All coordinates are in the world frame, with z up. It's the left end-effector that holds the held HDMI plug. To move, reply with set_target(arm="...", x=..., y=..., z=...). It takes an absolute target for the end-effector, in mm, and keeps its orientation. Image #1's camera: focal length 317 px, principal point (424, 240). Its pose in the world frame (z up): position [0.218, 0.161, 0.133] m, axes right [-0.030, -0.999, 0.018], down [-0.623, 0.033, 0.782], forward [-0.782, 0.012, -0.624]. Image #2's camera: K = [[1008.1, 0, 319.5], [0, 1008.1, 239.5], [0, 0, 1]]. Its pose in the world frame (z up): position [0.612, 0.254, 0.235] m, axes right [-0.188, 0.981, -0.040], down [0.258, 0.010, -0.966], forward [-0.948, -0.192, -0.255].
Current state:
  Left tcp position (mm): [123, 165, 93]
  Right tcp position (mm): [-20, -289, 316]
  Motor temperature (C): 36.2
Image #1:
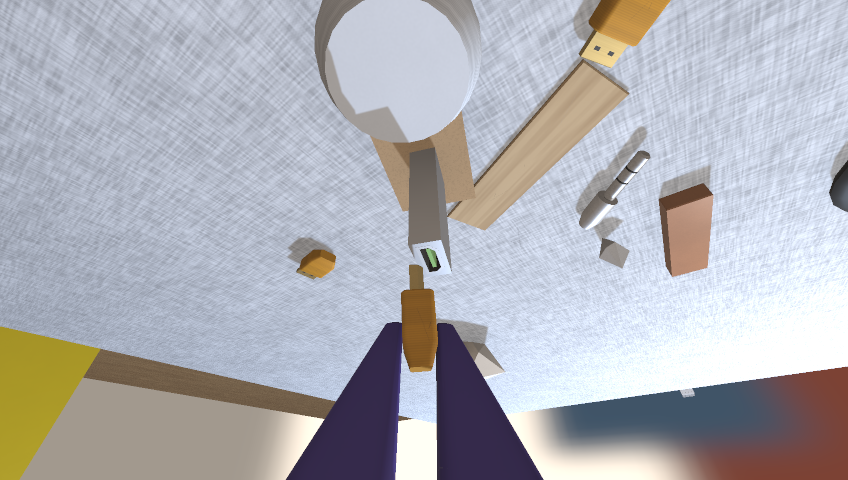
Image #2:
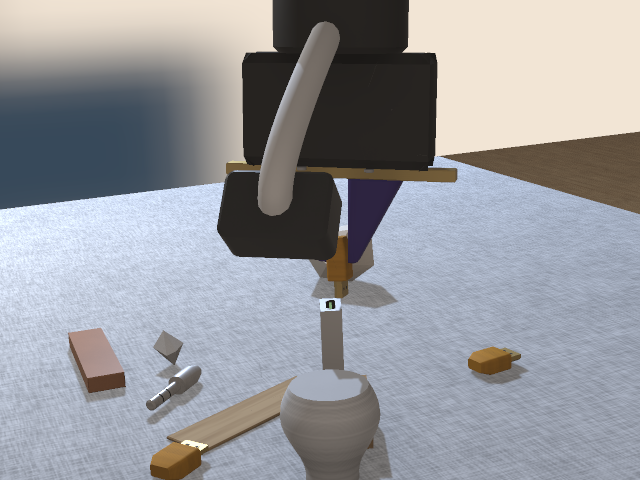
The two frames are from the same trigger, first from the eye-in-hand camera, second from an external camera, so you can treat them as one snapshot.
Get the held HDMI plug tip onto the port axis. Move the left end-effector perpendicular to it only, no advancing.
set_target(arm="left", x=124, y=160, z=93)

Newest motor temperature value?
36.2 C
